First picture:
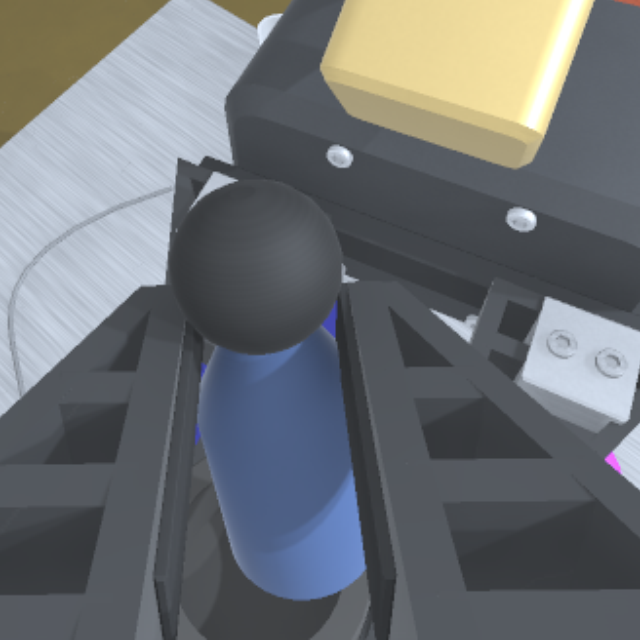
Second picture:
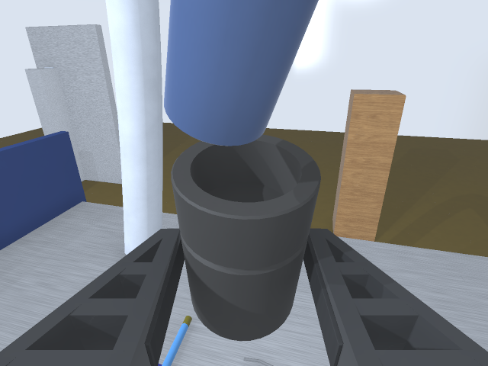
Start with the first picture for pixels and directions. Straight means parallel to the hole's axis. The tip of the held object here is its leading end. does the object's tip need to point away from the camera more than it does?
yes
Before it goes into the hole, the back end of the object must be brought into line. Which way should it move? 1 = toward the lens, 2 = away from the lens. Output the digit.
1
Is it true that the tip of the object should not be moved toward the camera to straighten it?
Yes
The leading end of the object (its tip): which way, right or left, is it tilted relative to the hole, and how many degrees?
Right, 8°
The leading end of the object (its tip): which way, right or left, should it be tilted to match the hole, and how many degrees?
Left, 8°
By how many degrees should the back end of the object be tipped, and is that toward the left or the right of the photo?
8°, toward the right.
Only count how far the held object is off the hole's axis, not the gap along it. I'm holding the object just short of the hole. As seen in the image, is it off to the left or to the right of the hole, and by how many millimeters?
To the right, 5.9 mm
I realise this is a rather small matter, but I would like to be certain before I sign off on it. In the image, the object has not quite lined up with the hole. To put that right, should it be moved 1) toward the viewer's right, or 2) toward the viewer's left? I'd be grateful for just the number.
2
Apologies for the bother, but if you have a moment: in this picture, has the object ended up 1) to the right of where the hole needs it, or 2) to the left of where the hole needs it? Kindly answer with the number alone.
1
